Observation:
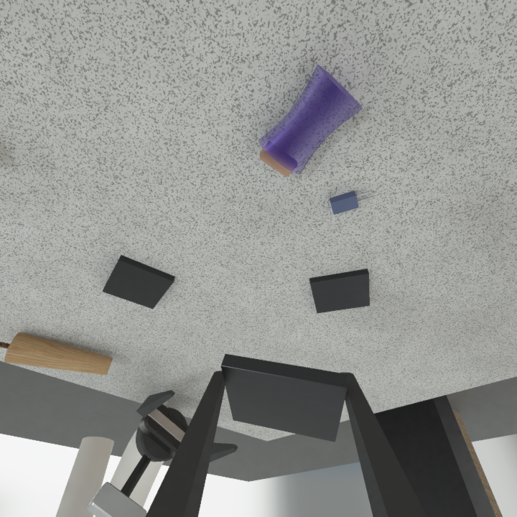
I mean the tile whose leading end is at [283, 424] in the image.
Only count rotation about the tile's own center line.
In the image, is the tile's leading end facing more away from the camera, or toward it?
Away
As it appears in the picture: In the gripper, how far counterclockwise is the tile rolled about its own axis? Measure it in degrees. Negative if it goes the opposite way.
-10
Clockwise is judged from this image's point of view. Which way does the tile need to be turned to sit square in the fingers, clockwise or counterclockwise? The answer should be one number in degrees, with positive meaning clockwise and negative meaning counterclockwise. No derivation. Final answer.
-10
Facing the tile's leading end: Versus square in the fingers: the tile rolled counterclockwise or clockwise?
Counterclockwise
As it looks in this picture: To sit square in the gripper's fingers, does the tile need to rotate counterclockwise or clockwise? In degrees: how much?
Counterclockwise, 10 deg
